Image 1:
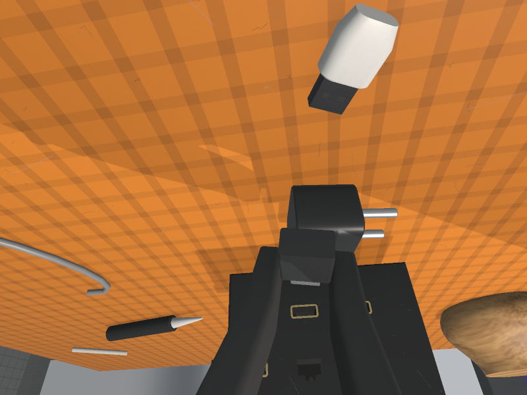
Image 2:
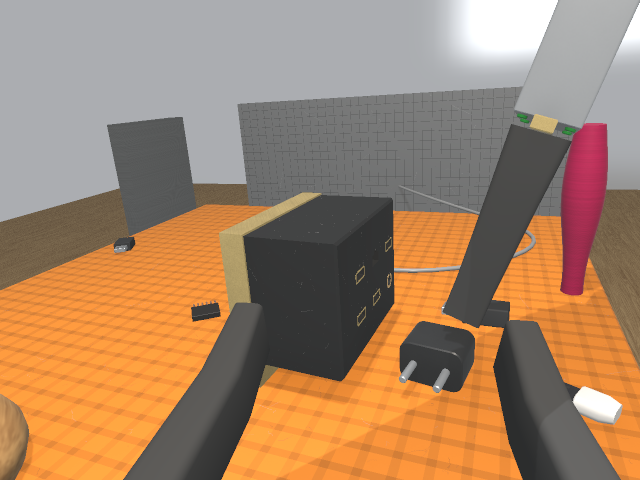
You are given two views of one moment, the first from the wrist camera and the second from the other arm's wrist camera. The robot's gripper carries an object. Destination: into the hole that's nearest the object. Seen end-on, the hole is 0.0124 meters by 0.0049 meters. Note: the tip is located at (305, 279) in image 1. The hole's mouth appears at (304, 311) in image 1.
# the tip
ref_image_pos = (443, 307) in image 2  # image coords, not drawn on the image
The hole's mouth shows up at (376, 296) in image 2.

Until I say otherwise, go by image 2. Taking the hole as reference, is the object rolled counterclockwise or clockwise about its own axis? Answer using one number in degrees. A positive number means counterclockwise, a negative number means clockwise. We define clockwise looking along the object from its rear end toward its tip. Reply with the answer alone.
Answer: -8
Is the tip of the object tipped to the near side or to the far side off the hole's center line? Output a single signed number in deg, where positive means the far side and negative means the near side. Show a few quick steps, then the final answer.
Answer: If it were straight, the object would be seen about 81° from end-on
It's seen about 80° from end-on
Its rear end leans 81 - 80 = 1° to the near side, so its tip points to the far side
Answer: 1
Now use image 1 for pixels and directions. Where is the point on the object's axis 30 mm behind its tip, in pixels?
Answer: (306, 250)
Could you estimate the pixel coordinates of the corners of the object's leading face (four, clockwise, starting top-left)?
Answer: (291, 273), (319, 275), (319, 286), (290, 283)
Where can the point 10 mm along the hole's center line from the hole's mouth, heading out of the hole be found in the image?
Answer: (304, 305)
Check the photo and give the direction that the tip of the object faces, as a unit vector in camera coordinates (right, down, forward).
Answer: [0.09, 0.55, 0.83]
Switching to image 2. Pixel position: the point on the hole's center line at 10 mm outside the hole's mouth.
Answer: (391, 299)
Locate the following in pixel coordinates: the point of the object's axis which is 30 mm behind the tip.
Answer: (497, 313)
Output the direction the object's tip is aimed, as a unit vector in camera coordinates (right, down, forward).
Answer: [-0.90, -0.05, 0.43]
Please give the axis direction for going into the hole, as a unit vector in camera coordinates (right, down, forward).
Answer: [-0.90, -0.08, 0.42]
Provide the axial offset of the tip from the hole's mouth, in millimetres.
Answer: 41.7 mm
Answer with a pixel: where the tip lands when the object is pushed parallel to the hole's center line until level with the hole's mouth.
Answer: (376, 298)
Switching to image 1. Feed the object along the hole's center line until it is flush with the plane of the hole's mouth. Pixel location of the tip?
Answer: (304, 309)
